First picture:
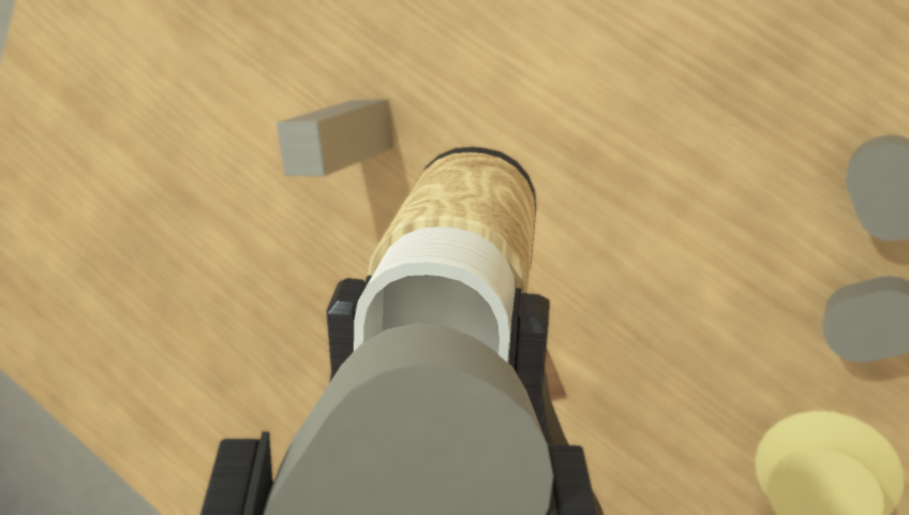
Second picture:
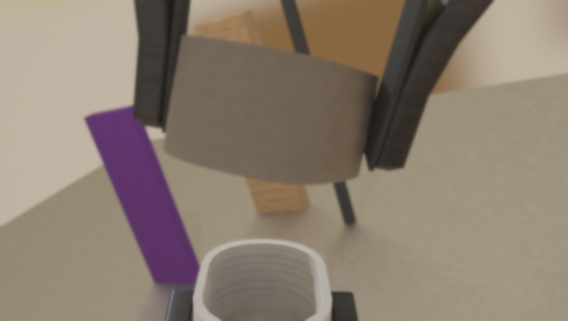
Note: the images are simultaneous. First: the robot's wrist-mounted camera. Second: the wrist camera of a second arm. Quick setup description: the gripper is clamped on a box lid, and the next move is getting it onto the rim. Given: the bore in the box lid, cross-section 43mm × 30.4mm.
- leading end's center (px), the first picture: [403, 457]
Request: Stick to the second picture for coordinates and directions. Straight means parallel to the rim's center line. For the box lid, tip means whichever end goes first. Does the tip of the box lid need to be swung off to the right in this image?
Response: Yes.
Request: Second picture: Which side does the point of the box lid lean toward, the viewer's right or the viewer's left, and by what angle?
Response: The viewer's left, 9°
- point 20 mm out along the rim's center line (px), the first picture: [412, 417]
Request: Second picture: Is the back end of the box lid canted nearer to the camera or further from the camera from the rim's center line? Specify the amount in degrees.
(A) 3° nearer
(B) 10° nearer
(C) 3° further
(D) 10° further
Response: D
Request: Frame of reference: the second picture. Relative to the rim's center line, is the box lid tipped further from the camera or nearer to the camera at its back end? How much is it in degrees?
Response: further, 10°
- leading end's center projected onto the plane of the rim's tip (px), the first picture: [429, 375]
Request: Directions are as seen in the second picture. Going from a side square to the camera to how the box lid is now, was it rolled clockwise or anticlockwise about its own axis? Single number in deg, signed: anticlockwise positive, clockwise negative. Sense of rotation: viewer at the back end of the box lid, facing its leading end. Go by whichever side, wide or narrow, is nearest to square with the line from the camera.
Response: -28
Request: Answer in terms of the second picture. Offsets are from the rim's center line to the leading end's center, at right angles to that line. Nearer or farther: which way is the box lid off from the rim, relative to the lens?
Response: Nearer
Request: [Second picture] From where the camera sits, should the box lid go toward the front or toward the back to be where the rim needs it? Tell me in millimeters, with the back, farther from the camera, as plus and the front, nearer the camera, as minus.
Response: +2.2 mm
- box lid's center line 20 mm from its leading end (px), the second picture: [284, 68]
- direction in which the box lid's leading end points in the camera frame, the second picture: [-0.19, 0.97, 0.13]
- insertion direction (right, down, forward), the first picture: [0.12, -0.34, 0.93]
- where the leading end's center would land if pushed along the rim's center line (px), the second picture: [263, 284]
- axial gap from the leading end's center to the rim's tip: 29.0 mm
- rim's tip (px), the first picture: [429, 364]
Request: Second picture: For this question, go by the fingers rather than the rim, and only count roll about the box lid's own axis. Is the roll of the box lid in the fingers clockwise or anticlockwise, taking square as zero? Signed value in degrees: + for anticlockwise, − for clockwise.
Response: -31
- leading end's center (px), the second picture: [266, 162]
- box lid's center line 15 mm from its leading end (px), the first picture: [402, 498]
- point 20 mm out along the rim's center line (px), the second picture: [265, 198]
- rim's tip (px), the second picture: [263, 279]
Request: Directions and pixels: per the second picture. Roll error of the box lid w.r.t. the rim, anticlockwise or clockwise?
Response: clockwise
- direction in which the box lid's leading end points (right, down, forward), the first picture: [-0.05, -0.19, 0.98]
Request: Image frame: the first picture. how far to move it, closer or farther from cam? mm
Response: closer, 2.1 mm
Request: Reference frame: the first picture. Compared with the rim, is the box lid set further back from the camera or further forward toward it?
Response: Further back
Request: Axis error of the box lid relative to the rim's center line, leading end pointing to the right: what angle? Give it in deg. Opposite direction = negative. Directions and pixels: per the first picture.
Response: -7
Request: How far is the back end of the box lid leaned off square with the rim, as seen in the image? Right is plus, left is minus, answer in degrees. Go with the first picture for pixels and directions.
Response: 7°
